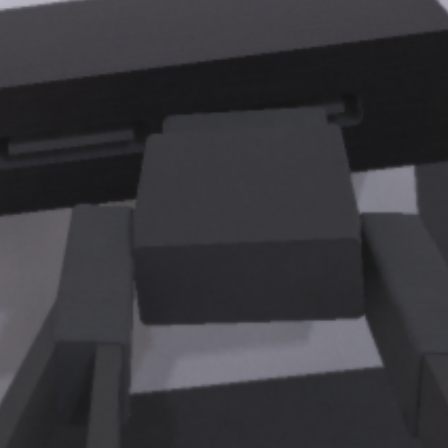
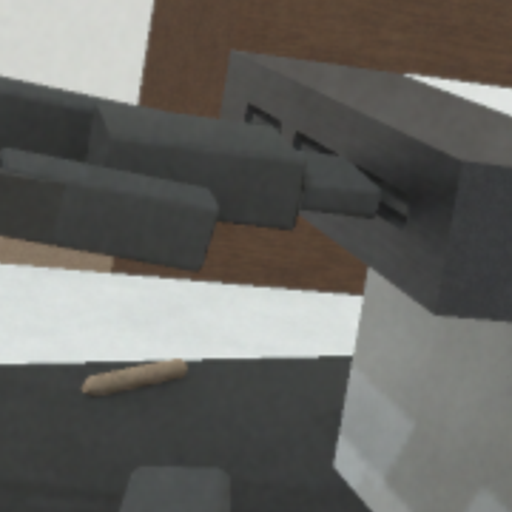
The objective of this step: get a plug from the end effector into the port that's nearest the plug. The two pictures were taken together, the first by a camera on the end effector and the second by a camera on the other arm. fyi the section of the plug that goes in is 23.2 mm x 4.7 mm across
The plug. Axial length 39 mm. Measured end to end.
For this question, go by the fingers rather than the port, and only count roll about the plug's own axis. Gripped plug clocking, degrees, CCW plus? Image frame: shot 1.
+7°

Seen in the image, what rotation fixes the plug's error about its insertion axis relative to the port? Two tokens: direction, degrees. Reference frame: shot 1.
anticlockwise 2

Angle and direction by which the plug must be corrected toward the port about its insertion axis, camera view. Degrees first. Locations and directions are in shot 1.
2° counterclockwise

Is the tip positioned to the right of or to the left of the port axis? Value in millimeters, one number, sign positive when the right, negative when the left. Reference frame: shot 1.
-5

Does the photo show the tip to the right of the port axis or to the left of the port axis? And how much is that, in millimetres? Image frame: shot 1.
left, 5 mm

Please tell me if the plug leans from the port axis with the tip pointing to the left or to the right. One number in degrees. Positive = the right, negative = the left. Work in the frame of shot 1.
+5

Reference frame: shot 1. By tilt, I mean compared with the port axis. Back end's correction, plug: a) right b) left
a
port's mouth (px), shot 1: (280, 118)
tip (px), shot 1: (244, 125)
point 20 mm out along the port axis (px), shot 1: (301, 186)
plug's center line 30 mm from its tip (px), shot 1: (246, 239)
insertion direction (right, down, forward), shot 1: [0.02, -0.29, 0.96]
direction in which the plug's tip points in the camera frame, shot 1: [0.11, -0.30, 0.95]
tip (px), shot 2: (359, 186)
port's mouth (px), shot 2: (378, 196)
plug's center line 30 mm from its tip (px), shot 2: (157, 159)
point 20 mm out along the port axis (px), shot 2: (245, 181)
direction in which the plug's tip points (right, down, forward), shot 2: [0.96, 0.14, 0.24]
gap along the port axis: 1 mm
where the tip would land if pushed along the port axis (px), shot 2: (366, 187)
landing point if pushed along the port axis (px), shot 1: (243, 121)
